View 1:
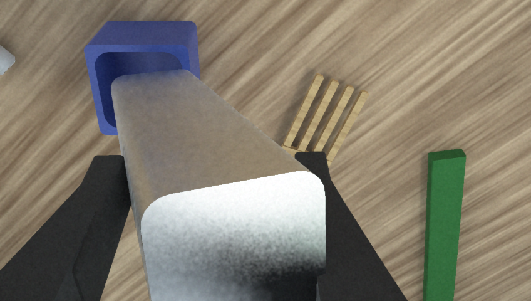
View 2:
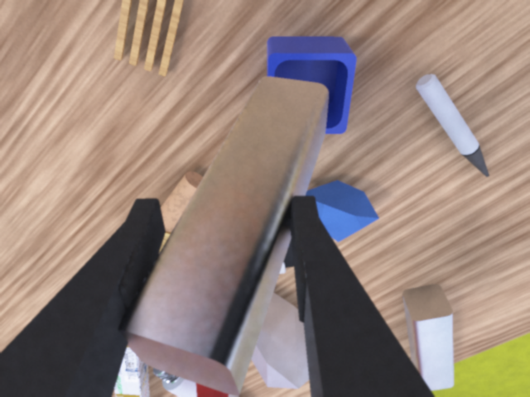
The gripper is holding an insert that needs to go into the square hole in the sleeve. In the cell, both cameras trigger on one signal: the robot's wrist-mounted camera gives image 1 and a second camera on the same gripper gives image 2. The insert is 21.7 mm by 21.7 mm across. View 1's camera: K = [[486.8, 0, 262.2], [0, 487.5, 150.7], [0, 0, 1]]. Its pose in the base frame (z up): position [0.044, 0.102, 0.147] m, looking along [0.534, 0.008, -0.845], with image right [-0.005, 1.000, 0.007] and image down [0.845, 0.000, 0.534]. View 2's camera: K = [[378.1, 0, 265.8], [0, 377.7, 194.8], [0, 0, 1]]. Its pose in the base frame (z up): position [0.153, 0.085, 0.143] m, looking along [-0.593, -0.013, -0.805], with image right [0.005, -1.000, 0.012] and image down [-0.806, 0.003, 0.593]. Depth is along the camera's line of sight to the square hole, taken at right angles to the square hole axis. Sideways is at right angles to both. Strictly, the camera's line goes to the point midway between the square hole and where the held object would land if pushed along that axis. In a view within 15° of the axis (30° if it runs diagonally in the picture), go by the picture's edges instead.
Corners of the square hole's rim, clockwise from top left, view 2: [274, 60], [349, 60], [340, 128], [273, 128]
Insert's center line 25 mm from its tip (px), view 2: [268, 165]
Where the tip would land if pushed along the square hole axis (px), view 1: [165, 93]

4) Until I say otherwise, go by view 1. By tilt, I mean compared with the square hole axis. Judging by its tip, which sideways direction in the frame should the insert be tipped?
Right

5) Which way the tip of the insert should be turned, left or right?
It should be turned to the right.

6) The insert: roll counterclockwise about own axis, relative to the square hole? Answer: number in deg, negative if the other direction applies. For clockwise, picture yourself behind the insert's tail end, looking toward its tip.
+1
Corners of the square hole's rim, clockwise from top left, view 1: [91, 51], [180, 52], [187, 129], [106, 129]
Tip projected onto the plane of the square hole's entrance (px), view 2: [290, 95]

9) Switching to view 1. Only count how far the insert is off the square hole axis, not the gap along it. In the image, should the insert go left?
Yes

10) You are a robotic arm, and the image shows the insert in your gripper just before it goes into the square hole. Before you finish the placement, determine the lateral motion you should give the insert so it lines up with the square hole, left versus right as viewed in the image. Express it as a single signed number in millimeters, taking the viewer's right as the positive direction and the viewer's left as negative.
-6.0 mm
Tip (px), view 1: [157, 113]

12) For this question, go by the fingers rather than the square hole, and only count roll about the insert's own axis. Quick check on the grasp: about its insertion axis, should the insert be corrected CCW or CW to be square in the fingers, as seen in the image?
CW
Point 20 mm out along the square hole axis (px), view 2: [316, 122]
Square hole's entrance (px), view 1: [142, 92]
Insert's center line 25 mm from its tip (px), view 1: [172, 139]
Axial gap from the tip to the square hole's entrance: 12.1 mm
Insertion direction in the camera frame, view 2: [-0.01, -0.59, 0.81]
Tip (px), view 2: [292, 110]

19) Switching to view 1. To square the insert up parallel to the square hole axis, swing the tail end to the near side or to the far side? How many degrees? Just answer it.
Far side, 20°

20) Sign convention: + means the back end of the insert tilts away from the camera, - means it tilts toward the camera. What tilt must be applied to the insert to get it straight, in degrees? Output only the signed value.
+20
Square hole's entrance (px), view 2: [309, 96]

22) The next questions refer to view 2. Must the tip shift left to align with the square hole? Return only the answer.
No

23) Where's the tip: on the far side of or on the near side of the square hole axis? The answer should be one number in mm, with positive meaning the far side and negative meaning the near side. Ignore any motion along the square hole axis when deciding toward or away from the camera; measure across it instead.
-1.9

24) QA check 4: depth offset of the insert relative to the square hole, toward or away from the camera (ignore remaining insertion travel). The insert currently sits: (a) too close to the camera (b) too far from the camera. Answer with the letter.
a

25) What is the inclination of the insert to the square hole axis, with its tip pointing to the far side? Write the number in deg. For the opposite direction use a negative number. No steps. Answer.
-9

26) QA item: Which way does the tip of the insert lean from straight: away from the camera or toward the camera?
The tip leans 9° toward the camera.
